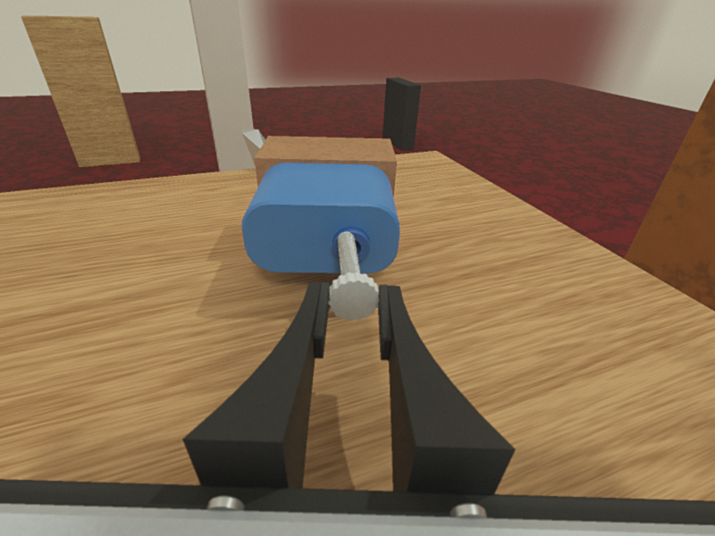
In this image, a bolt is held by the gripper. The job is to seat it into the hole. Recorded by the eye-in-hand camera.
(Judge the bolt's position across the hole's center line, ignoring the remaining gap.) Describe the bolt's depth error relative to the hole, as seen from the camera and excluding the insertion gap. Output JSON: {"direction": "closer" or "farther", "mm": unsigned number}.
{"direction": "closer", "mm": 6}
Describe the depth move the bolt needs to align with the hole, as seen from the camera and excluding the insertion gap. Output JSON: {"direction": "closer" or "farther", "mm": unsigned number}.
{"direction": "farther", "mm": 6}
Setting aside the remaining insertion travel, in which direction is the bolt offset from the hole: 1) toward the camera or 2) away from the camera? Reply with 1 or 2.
1
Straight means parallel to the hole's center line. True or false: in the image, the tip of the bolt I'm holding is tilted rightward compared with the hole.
False
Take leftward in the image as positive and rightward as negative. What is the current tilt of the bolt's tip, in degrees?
4°
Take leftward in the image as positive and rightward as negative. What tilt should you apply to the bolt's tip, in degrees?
-4°
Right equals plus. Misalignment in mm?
-2 mm
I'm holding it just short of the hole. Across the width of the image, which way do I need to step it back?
To the right.
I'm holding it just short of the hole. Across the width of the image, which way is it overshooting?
To the left.
